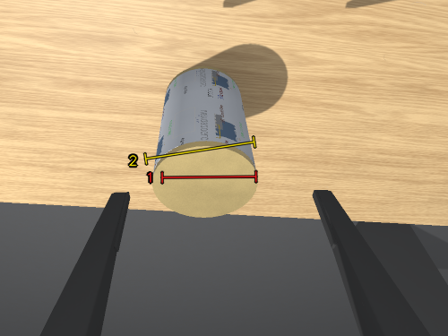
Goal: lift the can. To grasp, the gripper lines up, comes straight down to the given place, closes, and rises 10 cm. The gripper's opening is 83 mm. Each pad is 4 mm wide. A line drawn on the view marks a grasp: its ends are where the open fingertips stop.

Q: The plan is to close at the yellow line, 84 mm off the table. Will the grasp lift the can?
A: Yes.
